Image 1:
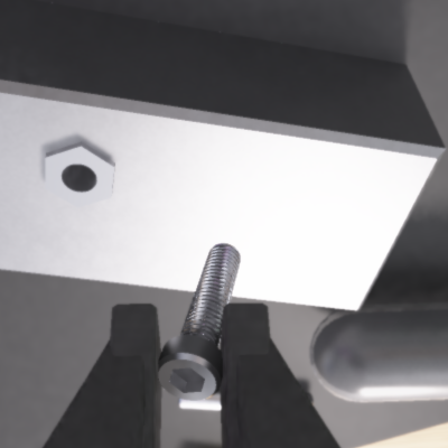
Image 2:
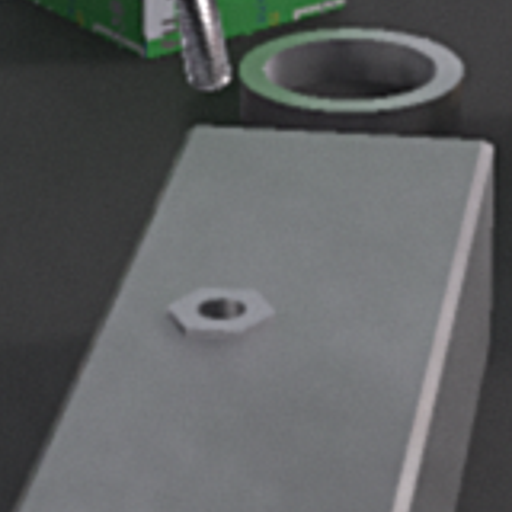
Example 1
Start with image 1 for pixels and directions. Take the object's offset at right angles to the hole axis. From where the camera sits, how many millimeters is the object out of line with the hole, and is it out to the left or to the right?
23.1 mm, to the right

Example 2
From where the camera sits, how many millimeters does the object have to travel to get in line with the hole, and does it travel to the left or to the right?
23.1 mm, to the left

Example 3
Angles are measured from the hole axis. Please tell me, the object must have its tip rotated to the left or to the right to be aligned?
To the left.

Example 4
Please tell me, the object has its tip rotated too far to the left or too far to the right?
Too far to the right.

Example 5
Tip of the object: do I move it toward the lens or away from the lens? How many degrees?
Toward the lens, 6°

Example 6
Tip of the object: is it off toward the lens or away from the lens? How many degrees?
Away from the lens, 6°

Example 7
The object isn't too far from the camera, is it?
No, it isn't.

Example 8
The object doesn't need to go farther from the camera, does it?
Yes, it does.

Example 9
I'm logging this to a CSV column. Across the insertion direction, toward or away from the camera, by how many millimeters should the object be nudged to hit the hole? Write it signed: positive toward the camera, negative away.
-3.7
